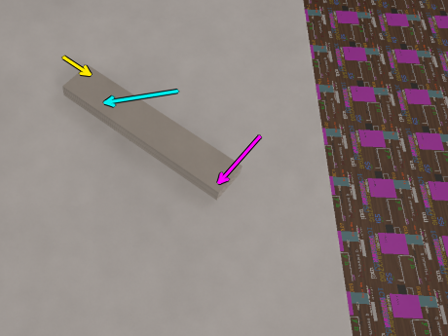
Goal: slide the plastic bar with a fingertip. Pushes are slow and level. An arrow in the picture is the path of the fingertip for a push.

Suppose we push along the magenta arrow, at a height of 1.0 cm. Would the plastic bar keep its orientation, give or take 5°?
No.
